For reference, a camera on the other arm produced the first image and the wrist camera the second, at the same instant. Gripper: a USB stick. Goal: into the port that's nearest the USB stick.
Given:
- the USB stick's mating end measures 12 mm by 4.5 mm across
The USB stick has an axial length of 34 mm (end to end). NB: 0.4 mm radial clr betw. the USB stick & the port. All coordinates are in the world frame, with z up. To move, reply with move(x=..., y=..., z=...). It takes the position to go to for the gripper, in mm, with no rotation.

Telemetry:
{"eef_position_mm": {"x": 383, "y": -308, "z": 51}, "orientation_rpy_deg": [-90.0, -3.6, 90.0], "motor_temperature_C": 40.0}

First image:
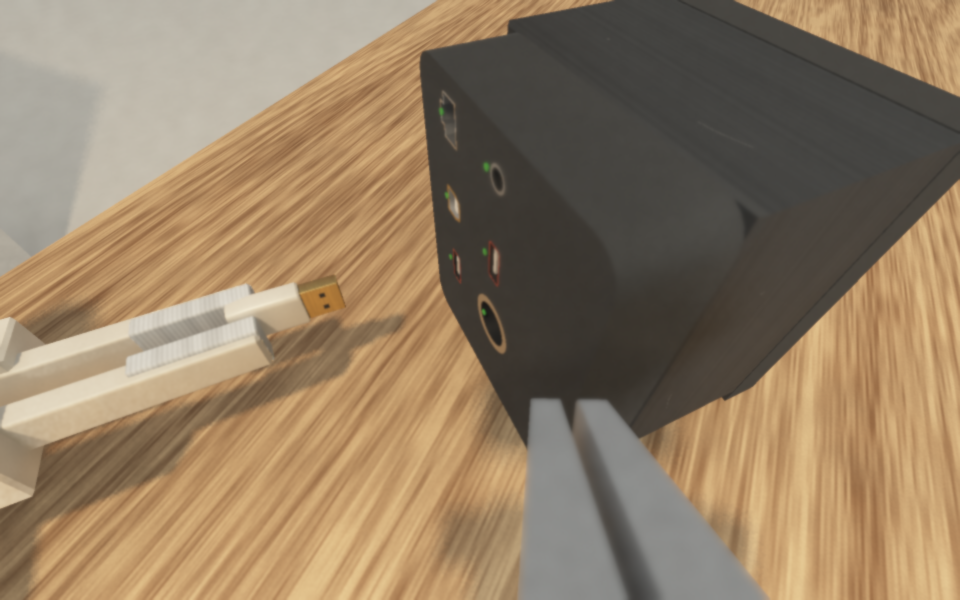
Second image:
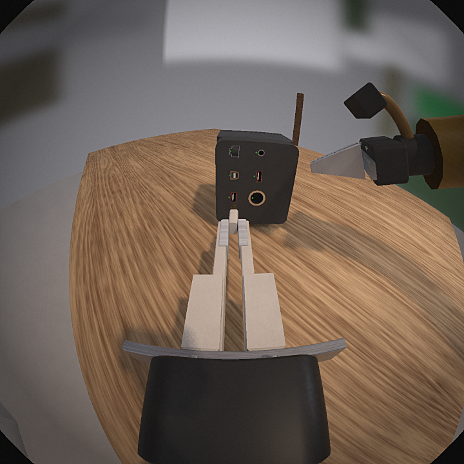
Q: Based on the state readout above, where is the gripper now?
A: {"x": 383, "y": -308, "z": 51}
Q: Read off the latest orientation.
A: [-90.0, -3.6, 90.0]
